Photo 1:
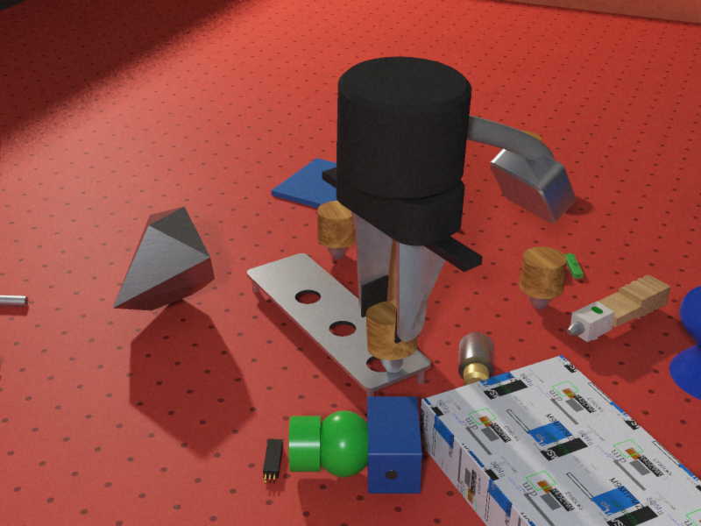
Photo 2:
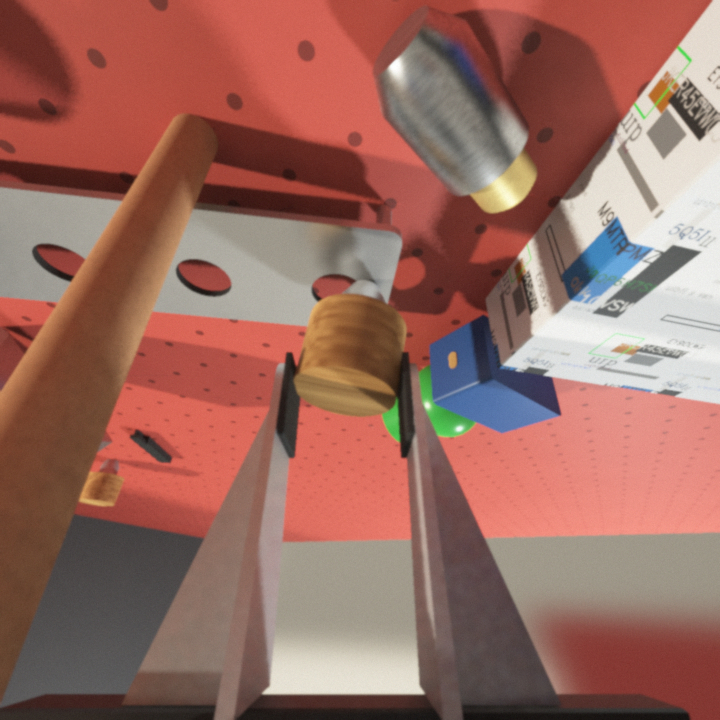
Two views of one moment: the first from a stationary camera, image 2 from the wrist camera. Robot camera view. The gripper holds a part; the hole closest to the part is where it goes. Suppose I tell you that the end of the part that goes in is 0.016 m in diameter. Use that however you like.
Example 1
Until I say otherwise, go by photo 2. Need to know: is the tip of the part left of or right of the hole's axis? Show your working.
Tip at [365, 290], hole at [337, 292]
Gap along the axis ≈ 0.7 mm
Pushed straight in, it lands at [365, 288]
Its miss has a component of 27.7 px right
Scale that way ≈ 2.9 px/mm
Offset = 27.7 / 2.9 = 9.6 mm
Answer: Right
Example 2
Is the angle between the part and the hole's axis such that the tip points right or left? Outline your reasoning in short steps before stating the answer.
Tip at [365, 290]
30 mm back along its center line: [350, 364]
If it were straight, that would be at [361, 365]
The difference has a component of 11.3 px left
At about 3.33 px/mm, that's 11.3 / 3.33 = 3.4 mm
Its tail end leans asin(3.4 / 30) = 7° that way, so its tip points right
Answer: Right
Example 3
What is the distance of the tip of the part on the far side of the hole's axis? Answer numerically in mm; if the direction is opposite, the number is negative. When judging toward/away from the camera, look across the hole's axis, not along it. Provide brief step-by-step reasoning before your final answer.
Photo 2: tip at [365, 290], hole at [337, 292]
Photo 1: tip at [393, 368], hole at [380, 363]
Let g be the gap along the axis, d the offset away from photo 2's camera, and s the offset to the right in photo 2
s ≈ 9.6 mm
In photo 2 it looks -1.8 mm out along the axis: 0.75 g + 0.66 d - 0.03 s = -1.8
In photo 1 it looks -3.0 mm out along the axis: 0.8 g - 0.36 d - 0.49 s = -3.0
Solving: g = 0.7 mm, d = -3.1 mm
Answer: -3.1
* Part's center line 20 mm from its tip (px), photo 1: [391, 341]
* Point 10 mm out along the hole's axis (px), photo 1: [380, 350]
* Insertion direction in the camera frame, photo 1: [0.00, 0.85, 0.52]
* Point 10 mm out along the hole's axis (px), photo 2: [335, 315]
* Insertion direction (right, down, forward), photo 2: [0.05, -0.85, 0.53]
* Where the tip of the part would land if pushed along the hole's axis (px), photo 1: [393, 369]
